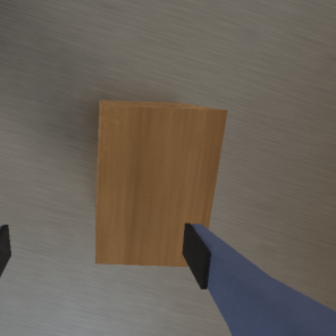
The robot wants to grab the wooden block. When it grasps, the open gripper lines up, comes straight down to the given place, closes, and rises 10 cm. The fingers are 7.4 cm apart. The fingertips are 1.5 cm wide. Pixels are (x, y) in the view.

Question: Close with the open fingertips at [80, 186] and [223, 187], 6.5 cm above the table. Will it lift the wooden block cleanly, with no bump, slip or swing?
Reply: Yes.
